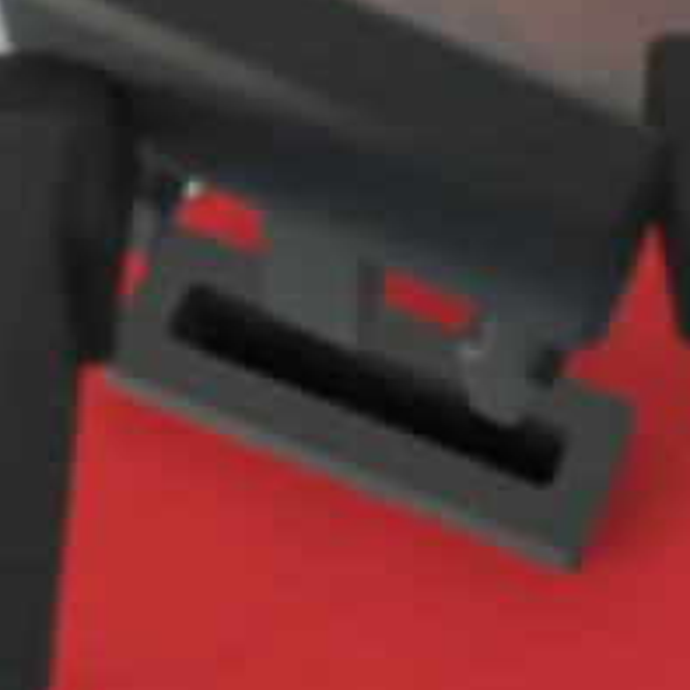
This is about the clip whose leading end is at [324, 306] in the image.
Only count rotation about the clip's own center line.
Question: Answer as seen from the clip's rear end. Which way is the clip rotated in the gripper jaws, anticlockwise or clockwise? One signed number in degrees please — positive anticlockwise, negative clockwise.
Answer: -27

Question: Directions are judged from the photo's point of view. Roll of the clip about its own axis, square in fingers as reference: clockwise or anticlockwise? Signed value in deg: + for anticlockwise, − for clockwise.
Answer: -27

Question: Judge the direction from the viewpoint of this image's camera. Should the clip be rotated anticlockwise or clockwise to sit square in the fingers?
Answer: Anticlockwise

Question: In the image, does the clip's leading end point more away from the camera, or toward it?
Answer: Away
